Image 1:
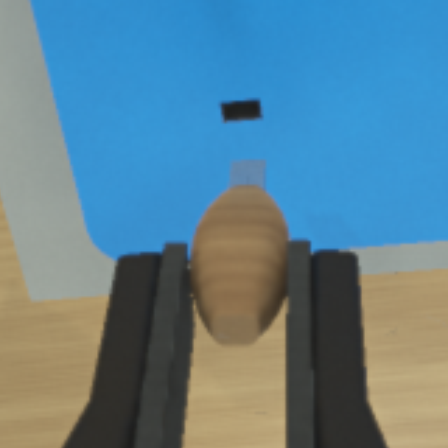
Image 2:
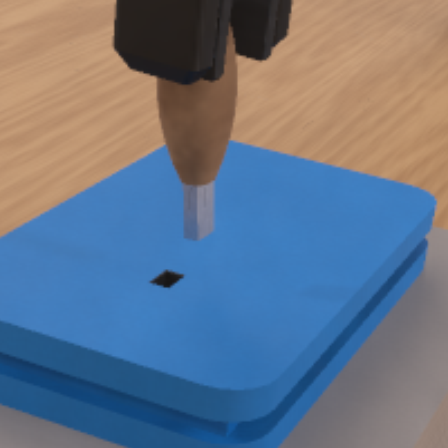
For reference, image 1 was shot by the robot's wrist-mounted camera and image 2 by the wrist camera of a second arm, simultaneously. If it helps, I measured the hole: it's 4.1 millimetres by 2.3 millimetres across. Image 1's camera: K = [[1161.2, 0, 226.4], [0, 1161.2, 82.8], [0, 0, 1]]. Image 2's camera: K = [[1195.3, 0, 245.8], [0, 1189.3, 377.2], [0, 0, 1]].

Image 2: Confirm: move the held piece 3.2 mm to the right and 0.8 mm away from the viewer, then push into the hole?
Not yet. That move goes the wrong way. Swing the held piece's back end 6 degrees to the right and 2 degrees toward the viewer, pivoting on its tip. Roll it 4 degrees anticlockwise, as seen from its back end. Shift the held piece 3.2 mm to the left and 0.8 mm away from the viewer. Then push it straight in.
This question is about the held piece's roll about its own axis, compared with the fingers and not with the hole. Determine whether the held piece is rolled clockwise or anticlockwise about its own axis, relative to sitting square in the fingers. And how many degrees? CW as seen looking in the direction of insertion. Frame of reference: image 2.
0 degrees
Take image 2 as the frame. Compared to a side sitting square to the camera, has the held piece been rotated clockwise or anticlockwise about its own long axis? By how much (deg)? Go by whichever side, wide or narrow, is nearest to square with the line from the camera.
Can't tell exactly from this view: somewhere between 36 degrees clockwise and 2 degrees clockwise. I'd look again from closer, or from another side.
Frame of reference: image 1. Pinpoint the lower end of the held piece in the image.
[248, 167]
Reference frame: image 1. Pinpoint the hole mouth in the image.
[241, 110]
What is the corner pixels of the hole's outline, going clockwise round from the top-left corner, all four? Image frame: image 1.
[221, 103], [258, 99], [261, 118], [224, 121]
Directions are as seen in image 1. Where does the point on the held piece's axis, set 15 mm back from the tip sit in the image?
[242, 244]
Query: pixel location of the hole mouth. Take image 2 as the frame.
[167, 278]
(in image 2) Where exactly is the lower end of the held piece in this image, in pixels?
[198, 235]
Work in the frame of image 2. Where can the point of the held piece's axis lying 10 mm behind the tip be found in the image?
[198, 150]
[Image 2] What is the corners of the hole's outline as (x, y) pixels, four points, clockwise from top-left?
[150, 282], [166, 270], [184, 275], [168, 287]
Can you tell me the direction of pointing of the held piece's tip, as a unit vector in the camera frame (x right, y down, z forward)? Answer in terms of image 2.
[-0.01, 0.89, 0.46]
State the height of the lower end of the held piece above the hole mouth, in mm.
6.3 mm
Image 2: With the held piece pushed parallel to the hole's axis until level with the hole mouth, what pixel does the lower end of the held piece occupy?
[194, 284]
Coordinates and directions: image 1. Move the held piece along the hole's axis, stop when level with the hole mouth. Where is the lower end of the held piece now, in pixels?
[250, 134]
